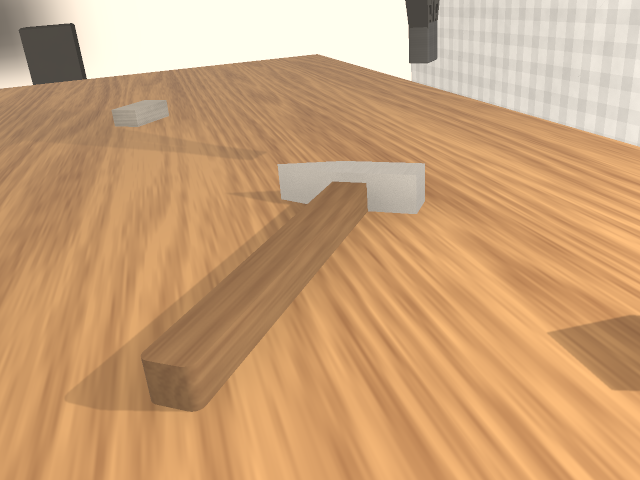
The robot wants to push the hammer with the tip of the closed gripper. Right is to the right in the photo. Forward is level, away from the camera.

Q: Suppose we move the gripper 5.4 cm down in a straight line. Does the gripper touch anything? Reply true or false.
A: false
